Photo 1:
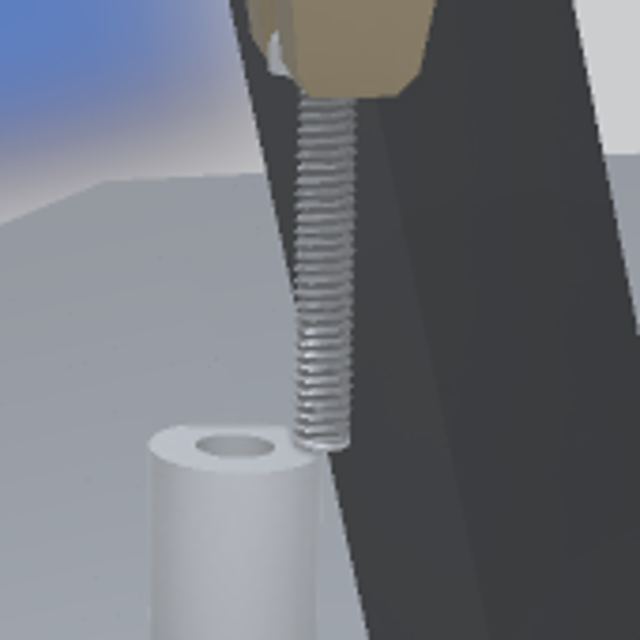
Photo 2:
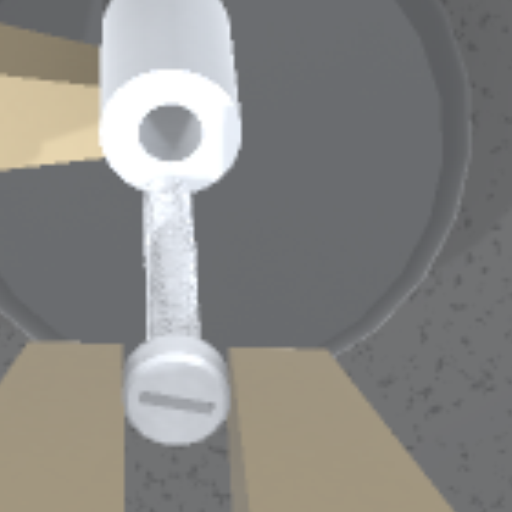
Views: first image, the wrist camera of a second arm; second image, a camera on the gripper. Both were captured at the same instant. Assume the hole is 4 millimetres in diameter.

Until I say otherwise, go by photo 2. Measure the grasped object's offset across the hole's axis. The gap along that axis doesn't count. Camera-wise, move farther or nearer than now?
Nearer
